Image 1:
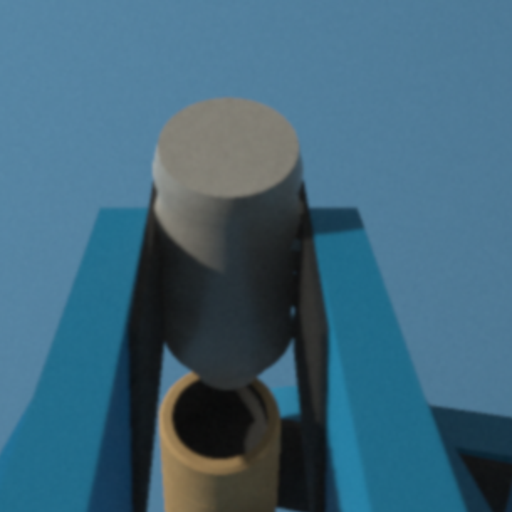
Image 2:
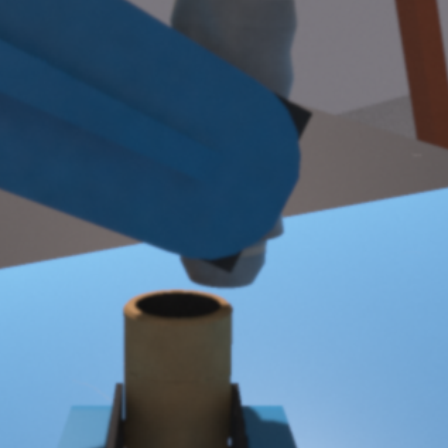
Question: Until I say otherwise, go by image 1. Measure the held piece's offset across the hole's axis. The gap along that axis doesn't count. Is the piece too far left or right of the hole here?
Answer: right
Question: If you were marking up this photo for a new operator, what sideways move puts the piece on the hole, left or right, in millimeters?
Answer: Left, 0.8 mm
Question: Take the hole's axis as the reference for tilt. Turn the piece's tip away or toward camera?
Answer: away
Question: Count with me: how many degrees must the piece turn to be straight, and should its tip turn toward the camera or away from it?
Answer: 2 degrees, away from the camera.
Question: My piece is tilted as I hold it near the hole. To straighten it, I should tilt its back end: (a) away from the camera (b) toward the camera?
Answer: b
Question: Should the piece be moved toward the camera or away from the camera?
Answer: toward the camera
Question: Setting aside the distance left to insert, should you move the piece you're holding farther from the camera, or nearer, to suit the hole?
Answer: Nearer
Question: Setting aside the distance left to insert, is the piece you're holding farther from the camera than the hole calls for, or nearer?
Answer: Farther
